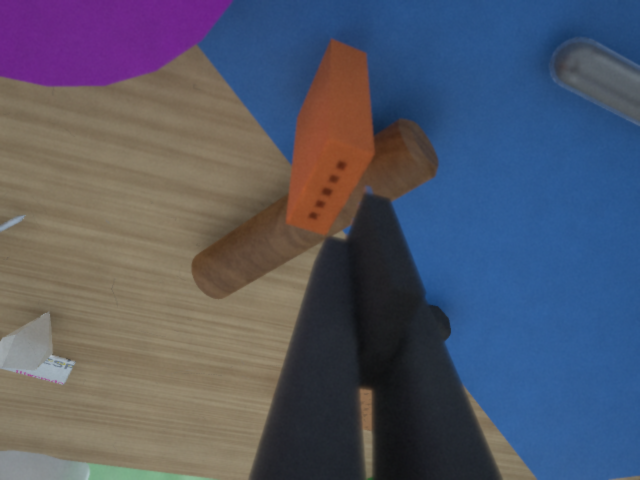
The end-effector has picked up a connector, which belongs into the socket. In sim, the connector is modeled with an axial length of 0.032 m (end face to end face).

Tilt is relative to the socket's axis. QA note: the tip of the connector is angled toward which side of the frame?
Left

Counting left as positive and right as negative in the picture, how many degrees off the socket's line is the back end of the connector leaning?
-5.4°

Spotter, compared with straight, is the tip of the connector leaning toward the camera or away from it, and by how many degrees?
Away from the camera, 13.7°

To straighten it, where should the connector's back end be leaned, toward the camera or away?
It should be leaned away from the camera.

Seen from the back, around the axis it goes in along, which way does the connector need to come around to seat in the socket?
Clockwise

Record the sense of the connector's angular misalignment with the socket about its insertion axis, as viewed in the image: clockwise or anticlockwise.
anticlockwise

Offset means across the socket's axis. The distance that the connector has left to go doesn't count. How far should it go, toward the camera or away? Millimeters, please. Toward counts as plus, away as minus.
+1.9 mm

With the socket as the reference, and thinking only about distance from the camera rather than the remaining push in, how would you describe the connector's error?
Further from the camera than the target

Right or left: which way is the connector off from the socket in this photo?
It's off to the right.

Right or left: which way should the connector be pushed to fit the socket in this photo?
It should be pushed to the left.
